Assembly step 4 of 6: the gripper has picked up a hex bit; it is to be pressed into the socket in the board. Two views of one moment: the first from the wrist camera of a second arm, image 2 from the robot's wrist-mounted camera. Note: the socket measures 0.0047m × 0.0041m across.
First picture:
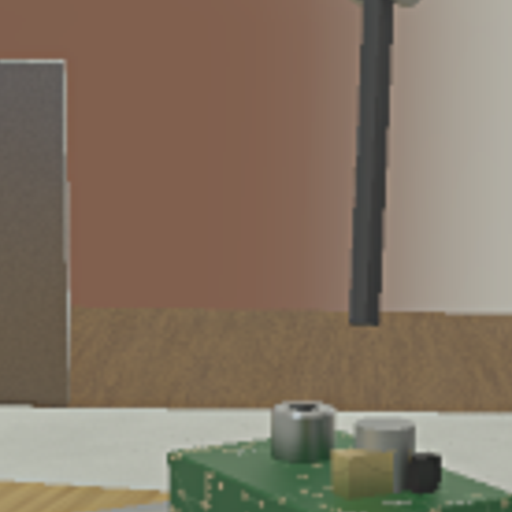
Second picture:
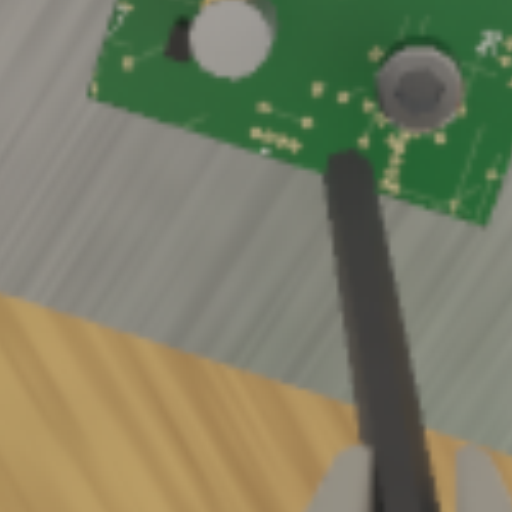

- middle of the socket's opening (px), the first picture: [303, 407]
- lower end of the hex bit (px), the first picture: [363, 325]
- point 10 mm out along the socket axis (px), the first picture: [303, 328]
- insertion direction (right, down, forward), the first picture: [-0.02, 0.98, 0.22]
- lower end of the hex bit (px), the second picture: [347, 168]
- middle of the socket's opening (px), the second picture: [419, 91]
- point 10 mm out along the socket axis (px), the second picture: [417, 118]
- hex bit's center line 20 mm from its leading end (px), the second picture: [368, 295]
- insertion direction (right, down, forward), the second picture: [-0.01, -0.15, 0.99]
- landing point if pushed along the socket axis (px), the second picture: [353, 137]
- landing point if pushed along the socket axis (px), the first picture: [362, 409]
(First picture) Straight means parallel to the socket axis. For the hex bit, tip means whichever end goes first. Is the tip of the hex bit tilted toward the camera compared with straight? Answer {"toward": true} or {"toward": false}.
{"toward": true}
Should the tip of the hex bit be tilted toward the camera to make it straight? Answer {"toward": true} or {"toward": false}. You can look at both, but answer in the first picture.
{"toward": false}
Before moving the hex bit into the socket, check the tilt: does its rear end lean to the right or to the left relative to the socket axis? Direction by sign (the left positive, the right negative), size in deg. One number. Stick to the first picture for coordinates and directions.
-2
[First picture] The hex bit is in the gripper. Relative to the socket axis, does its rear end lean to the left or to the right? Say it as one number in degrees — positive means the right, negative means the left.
2
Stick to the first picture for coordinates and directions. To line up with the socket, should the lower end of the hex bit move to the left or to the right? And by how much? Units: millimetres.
7.3 mm left
